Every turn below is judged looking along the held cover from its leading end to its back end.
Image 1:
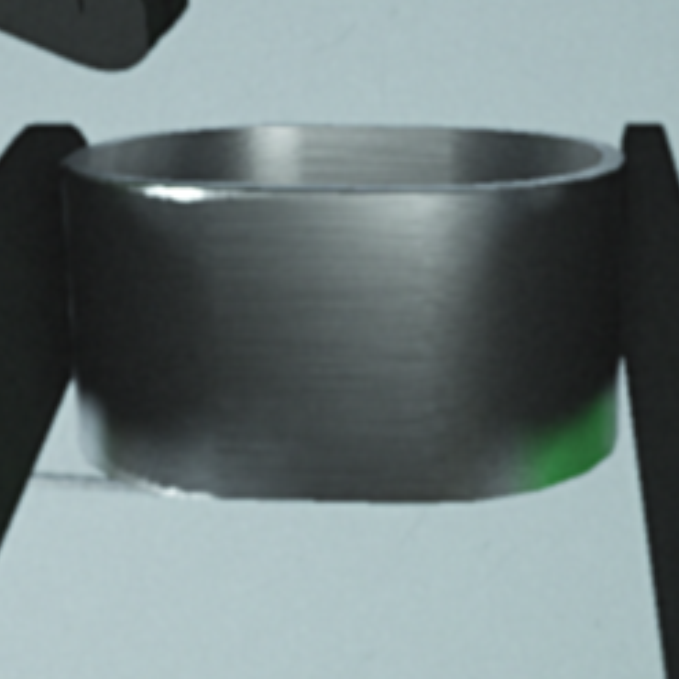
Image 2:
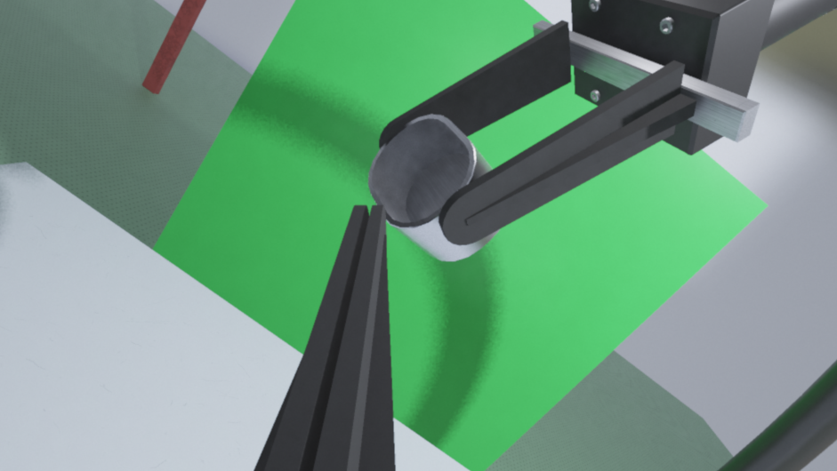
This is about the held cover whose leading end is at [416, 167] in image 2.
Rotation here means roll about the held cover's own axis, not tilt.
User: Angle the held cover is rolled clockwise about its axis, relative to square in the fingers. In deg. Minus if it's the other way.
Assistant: +3
